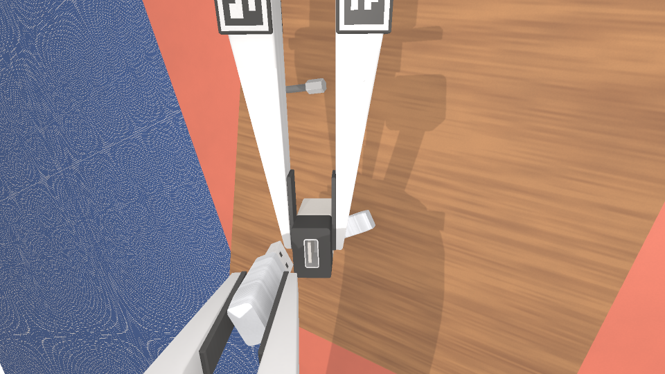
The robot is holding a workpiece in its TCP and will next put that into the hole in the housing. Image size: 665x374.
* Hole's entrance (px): (311,253)
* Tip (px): (282,254)
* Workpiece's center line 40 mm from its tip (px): (248,324)
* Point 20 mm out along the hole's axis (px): (304,283)
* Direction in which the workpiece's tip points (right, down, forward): [0.09, -0.31, 0.95]
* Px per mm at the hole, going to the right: 2.4
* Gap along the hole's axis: 2 mm
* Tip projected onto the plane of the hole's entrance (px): (283,251)
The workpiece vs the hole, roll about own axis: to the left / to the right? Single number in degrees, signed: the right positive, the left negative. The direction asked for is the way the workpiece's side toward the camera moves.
-23
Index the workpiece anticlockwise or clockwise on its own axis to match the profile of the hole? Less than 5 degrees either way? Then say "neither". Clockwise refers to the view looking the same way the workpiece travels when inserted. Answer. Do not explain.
Clockwise
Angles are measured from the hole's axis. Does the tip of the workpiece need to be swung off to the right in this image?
No.
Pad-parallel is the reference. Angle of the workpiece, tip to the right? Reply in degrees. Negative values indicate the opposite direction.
3
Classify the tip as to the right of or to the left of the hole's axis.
Left
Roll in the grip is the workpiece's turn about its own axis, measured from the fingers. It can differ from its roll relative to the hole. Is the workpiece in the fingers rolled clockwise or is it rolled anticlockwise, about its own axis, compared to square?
Anticlockwise
